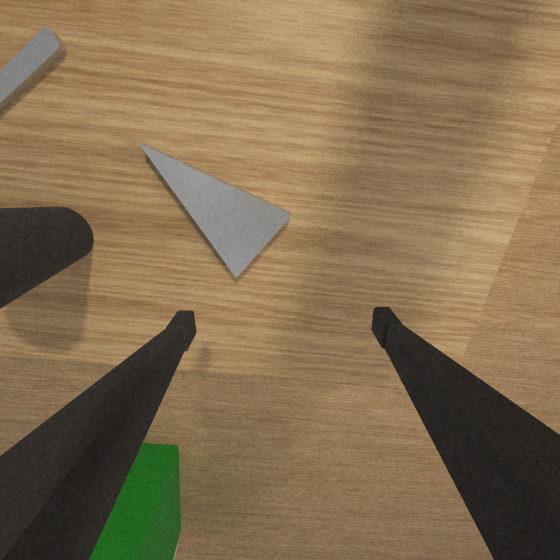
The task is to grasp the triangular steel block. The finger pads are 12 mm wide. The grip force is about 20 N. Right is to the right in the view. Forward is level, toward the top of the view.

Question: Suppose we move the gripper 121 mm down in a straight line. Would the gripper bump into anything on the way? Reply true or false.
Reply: true
